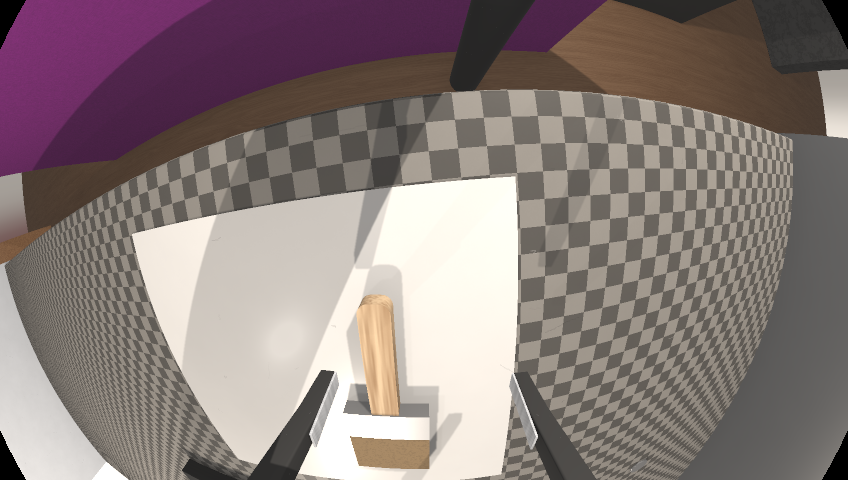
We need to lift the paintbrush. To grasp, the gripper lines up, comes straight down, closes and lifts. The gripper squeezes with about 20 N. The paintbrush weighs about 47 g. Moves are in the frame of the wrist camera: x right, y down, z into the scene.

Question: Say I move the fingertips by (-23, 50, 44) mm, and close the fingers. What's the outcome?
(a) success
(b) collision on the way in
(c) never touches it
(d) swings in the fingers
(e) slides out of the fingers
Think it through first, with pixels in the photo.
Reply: Open fingertips: (330, 409) and (452, 416)
Their height above the table: 5 mm
Way in: clear.
The fingers overlap it by 8 mm from their tips.
Width at the pads: 56 mm
Once gripped, the pads press on it head-on.
Weight: about 47 g
Center of mass: (387, 418), 3 mm horizontally from the middle of where it's gripped
The pads can hold that.
Answer: a
